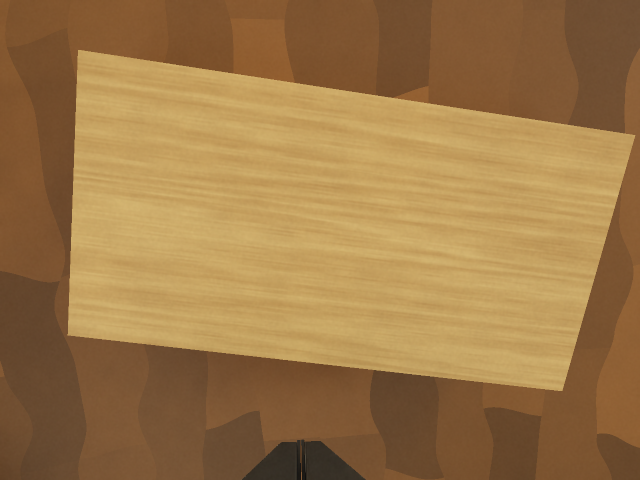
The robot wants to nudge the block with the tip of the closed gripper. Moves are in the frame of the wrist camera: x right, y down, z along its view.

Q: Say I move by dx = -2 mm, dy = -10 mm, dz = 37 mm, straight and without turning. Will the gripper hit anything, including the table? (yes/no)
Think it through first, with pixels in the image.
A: Path of the gripper's tip: (301, 468) to (299, 386)
Height above the table: 29 mm to -9 mm
After 30 mm, a finger hits the table at (302, 378).
Answer: yes
